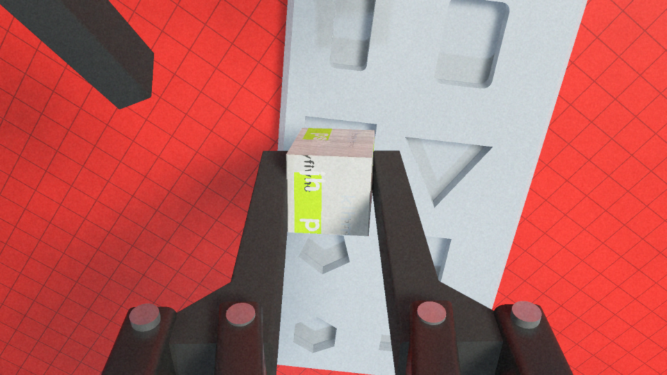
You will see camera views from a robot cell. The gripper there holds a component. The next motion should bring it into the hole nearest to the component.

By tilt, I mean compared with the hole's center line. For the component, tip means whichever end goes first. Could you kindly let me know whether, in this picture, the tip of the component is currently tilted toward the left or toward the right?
The tip is tilted toward the right.

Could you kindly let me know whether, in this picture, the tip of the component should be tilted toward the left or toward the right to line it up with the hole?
The tip should be tilted toward the left.

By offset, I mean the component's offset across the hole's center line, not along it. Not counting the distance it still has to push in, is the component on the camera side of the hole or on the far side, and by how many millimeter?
On the camera side, 6.3 mm.

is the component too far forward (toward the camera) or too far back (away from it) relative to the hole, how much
too far forward, 6.3 mm

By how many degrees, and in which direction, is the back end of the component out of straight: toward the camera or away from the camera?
8°, toward the camera

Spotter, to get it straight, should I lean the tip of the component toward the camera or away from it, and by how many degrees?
Toward the camera, 8°

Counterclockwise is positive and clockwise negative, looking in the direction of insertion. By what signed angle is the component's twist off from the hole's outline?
+6°

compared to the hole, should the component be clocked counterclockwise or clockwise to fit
clockwise

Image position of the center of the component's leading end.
[337, 163]

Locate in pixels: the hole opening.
[337, 152]

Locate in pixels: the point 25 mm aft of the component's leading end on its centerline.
[328, 196]

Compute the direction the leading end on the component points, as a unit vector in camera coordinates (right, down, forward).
[0.10, -0.35, 0.93]

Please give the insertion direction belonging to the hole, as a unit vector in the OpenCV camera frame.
[0.04, -0.48, 0.87]

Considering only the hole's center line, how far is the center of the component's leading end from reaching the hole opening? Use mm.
20.3 mm

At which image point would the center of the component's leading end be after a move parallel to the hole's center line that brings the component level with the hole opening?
[339, 133]
